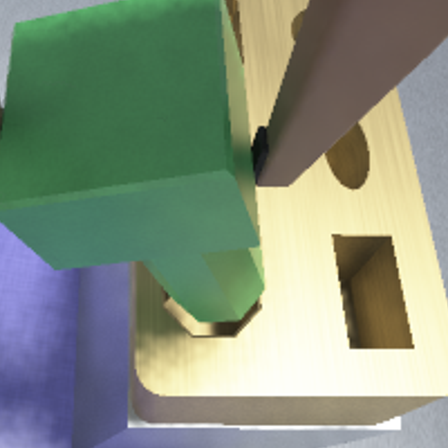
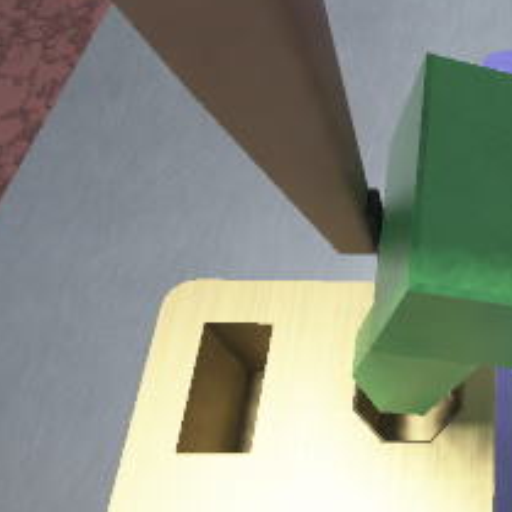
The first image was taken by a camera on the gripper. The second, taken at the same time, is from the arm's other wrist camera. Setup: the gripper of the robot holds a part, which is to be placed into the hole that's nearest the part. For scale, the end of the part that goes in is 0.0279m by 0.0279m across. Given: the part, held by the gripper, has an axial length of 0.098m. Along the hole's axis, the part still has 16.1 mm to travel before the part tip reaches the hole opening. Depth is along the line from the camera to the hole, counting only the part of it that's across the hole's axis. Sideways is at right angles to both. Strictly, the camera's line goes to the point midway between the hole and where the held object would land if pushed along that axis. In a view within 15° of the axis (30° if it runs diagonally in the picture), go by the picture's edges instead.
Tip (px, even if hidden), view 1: (217, 276)
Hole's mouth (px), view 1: (211, 288)
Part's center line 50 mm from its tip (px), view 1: (175, 204)
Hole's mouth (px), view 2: (410, 386)
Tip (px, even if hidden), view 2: (405, 362)
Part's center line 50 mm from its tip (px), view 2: (459, 294)
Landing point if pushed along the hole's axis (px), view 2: (410, 380)
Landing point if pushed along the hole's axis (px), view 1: (211, 293)
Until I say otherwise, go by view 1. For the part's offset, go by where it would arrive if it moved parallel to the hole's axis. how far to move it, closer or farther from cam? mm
farther, 2 mm
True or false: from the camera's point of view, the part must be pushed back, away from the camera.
True
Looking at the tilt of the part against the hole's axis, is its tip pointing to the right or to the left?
Right
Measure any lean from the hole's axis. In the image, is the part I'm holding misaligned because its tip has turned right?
Yes
